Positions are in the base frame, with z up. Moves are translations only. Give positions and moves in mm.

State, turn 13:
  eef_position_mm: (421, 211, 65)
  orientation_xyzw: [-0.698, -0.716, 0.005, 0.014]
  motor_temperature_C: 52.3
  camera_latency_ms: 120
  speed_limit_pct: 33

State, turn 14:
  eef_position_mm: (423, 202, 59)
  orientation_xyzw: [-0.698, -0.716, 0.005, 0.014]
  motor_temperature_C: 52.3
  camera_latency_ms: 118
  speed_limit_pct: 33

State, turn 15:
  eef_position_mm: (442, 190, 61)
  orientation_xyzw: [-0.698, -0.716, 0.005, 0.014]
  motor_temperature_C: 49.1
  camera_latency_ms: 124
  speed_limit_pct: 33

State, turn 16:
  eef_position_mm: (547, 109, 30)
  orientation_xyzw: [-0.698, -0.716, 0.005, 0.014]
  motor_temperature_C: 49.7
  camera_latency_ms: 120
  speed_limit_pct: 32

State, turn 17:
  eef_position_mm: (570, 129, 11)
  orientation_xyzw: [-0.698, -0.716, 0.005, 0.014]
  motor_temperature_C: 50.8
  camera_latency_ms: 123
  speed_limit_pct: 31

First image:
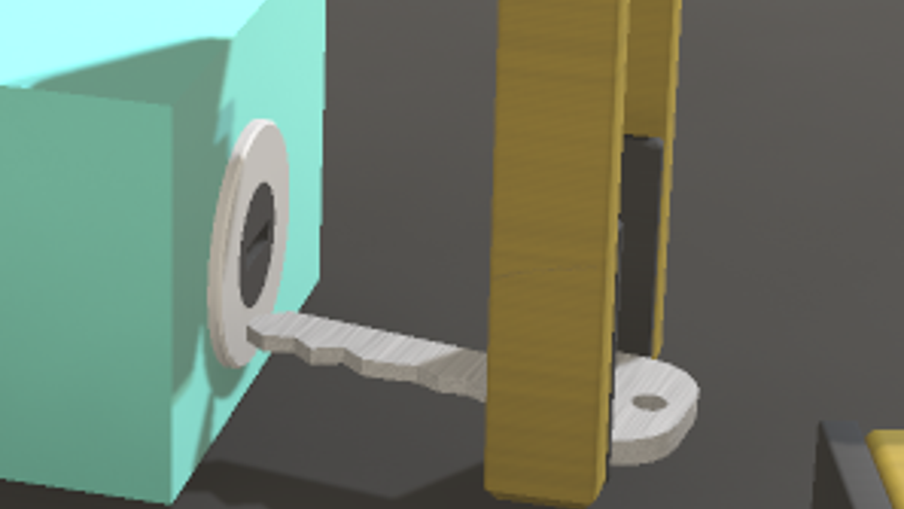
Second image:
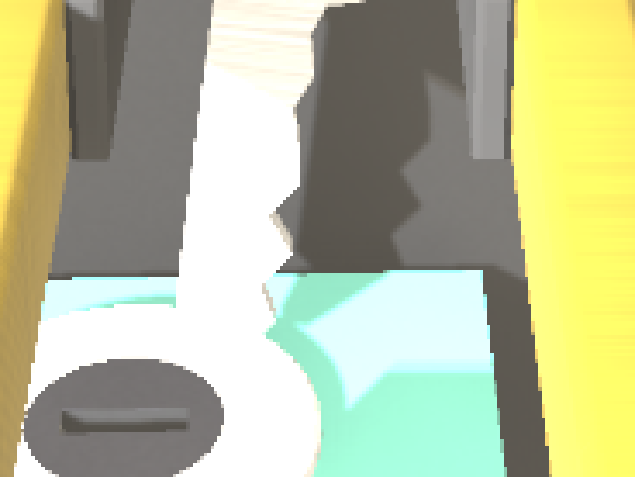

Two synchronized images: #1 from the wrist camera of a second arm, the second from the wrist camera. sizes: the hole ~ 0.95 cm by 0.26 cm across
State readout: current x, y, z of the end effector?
(570, 129, 11)
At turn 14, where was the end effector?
(423, 202, 59)
